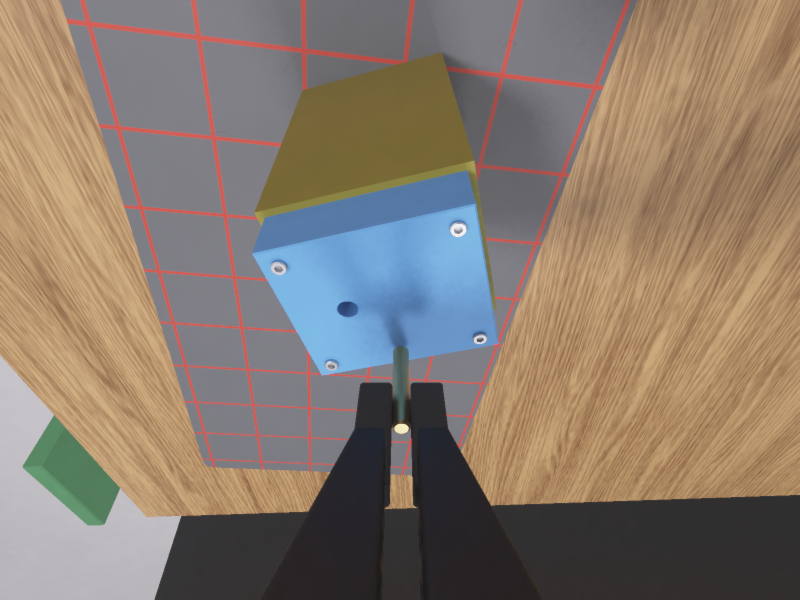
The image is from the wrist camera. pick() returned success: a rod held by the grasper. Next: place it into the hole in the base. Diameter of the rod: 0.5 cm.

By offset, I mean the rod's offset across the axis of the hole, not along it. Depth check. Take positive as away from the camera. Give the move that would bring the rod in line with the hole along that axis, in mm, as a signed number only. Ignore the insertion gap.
-15.5
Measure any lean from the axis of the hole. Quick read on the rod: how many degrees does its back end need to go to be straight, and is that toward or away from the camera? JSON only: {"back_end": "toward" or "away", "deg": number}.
{"back_end": "away", "deg": 10}
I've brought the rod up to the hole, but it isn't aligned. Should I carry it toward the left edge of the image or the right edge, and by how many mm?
The left edge, 16.5 mm
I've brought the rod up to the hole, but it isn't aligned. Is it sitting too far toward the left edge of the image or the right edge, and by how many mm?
The right edge, 16.5 mm
